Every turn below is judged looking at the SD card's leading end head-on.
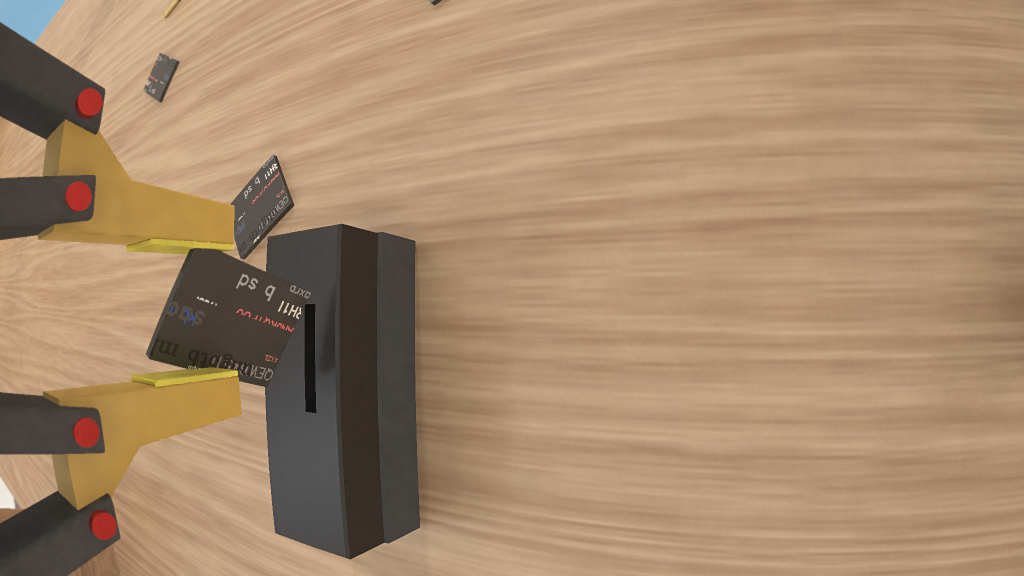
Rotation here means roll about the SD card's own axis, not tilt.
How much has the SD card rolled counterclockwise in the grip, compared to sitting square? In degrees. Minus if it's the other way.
23.8
